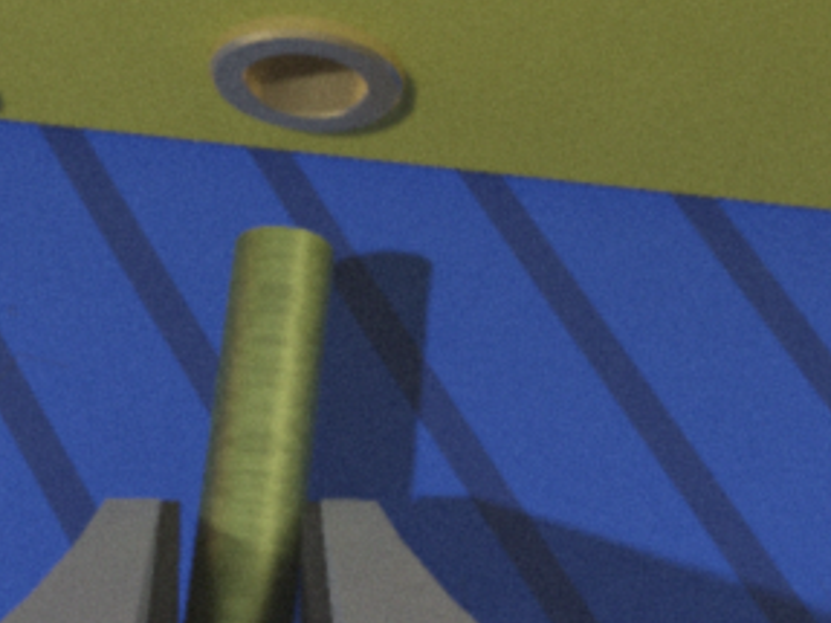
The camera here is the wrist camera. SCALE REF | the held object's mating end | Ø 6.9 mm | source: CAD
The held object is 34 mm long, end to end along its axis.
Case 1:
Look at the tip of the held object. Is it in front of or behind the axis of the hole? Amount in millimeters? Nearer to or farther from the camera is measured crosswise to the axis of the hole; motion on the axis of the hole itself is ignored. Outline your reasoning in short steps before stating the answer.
Leading end at [284, 248], hole at [304, 86]
Gap along the axis ≈ 13.3 mm
Pushed straight in, it lands at [305, 81]
Its miss has a component of 4.9 px toward the viewer
Scale that way ≈ 6.97 px/mm
Offset = 4.9 / 6.97 = 0.7 mm
=> 0.7 mm in front
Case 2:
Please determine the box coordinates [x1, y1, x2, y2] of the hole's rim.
[245, 55, 364, 115]
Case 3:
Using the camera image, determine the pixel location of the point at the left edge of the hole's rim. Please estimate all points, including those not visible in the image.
[245, 78]
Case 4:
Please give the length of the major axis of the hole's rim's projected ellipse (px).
120
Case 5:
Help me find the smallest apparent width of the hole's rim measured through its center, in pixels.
59
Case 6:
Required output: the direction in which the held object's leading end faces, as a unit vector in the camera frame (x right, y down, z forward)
[0.12, -0.87, 0.48]
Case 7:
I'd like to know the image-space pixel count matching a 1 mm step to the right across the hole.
14.0
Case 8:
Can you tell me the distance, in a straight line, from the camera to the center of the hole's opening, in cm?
15.2 cm
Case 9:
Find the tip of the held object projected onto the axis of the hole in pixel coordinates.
[284, 253]
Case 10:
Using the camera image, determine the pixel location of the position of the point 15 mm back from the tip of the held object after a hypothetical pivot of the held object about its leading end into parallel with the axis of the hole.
[259, 456]
